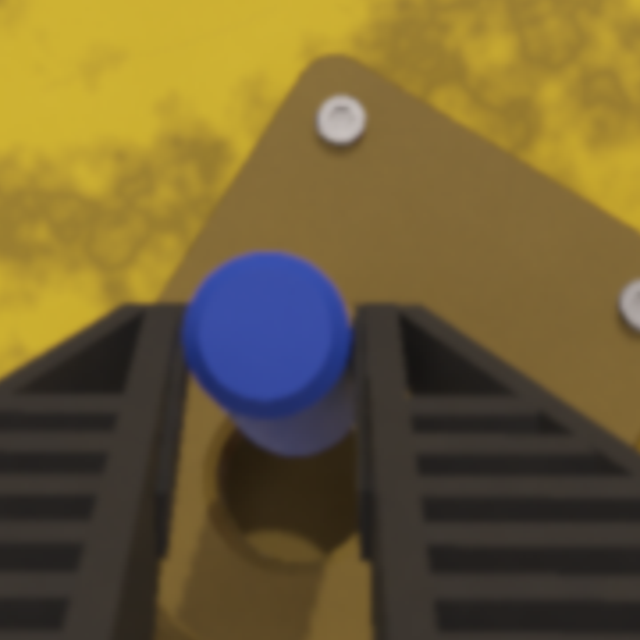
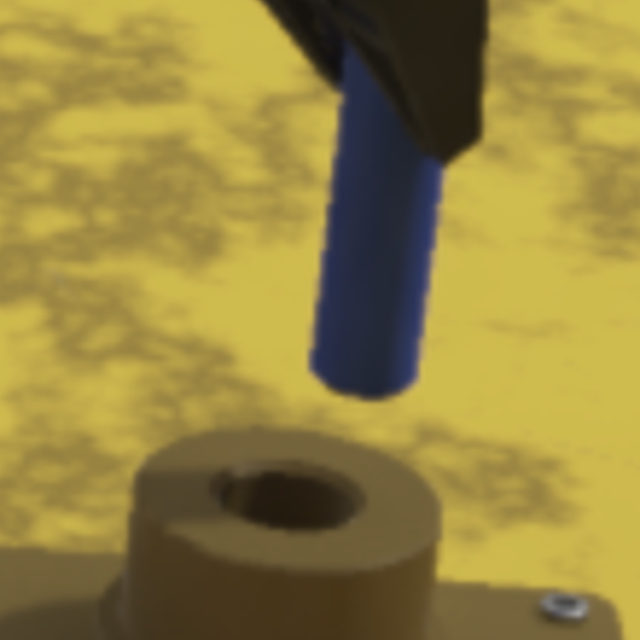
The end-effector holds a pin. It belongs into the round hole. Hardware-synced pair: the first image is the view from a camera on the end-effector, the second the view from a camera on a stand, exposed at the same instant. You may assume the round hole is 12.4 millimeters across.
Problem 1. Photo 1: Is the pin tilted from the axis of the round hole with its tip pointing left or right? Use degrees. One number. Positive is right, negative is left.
1.0
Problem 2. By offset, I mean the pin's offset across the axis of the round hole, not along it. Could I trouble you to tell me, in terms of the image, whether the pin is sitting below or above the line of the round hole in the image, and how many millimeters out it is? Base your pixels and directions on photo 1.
Above, 6.3 mm
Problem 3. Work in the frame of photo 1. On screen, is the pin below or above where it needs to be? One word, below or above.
above
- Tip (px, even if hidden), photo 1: (297, 387)
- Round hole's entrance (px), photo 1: (294, 479)
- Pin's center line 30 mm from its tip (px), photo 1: (269, 340)
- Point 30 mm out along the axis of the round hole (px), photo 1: (275, 462)
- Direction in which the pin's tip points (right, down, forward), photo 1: [0.05, 0.26, 0.97]
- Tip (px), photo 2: (361, 382)
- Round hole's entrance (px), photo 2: (288, 494)
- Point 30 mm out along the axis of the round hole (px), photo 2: (322, 191)
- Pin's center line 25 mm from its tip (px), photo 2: (393, 125)
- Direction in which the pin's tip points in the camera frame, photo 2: [-0.07, 0.92, 0.39]
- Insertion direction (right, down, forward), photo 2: [-0.07, 0.91, 0.41]
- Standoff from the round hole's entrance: 10.4 mm
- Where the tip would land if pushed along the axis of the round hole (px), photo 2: (349, 485)
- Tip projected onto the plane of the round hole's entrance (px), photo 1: (302, 397)
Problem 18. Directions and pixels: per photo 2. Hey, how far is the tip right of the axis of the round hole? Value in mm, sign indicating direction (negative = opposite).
5.4
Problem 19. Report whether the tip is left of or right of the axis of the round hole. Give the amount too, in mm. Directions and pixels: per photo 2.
Right, 5.4 mm
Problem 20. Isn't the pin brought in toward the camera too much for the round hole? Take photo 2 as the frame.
No
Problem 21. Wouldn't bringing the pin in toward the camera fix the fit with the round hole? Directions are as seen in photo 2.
Yes
